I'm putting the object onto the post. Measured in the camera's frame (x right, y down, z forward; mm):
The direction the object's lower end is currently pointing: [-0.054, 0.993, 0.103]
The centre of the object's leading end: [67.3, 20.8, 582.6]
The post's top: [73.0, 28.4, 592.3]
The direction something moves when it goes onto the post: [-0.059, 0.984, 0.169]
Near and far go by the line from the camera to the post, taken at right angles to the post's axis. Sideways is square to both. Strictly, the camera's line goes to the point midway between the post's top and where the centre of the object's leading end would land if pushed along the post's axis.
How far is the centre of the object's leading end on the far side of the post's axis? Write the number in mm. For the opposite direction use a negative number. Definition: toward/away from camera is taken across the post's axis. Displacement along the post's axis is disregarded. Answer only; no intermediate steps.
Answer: -9
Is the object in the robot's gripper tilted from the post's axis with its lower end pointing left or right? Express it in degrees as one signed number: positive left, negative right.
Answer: -1
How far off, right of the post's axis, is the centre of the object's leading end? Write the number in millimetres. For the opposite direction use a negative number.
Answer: -5
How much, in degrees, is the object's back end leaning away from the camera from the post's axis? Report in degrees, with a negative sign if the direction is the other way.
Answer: 4
